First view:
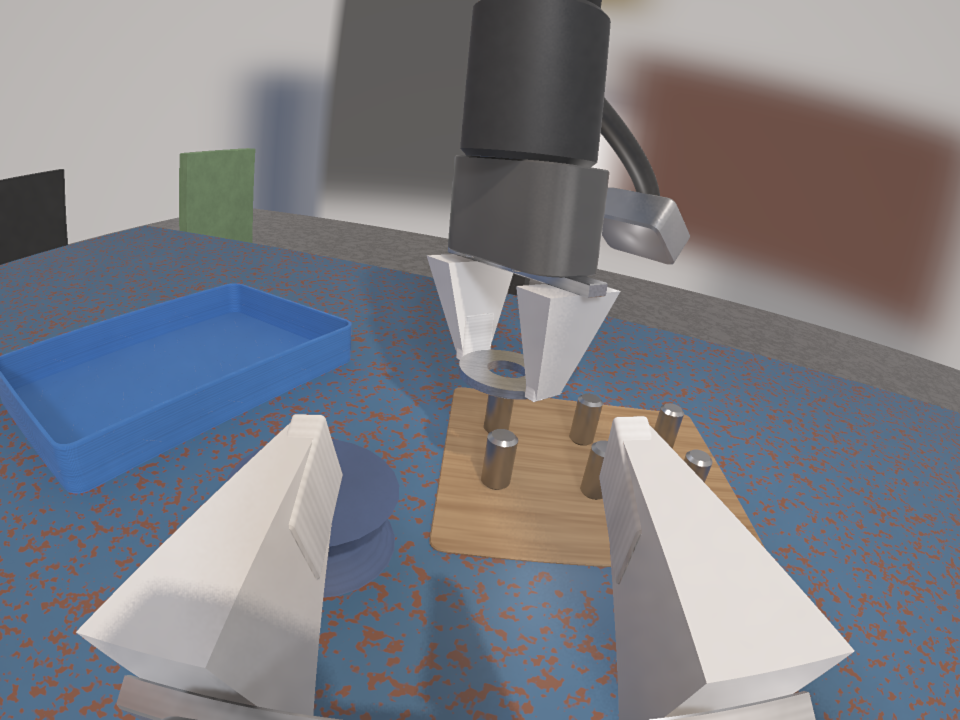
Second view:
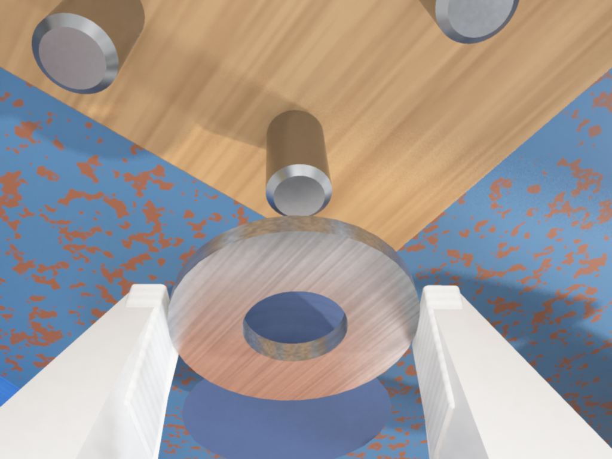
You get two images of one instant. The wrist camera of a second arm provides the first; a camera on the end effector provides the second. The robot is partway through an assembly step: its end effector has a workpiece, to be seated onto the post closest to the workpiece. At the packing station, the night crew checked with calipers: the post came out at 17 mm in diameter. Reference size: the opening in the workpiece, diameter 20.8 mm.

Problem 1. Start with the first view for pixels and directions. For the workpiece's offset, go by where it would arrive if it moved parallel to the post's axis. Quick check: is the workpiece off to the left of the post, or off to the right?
It's off to the left.
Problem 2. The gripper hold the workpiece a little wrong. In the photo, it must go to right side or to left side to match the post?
Right side
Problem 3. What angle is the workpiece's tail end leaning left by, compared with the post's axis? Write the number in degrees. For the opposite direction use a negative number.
-1
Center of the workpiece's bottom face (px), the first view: (505, 377)
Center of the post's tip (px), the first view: (503, 435)
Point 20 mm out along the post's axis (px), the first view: (509, 403)
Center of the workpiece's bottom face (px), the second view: (294, 310)
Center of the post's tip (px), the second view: (299, 197)
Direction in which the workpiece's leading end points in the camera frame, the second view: [-0.05, -0.62, 0.78]
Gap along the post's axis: 35 mm
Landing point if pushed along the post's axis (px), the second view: (289, 207)
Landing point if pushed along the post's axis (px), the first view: (496, 434)
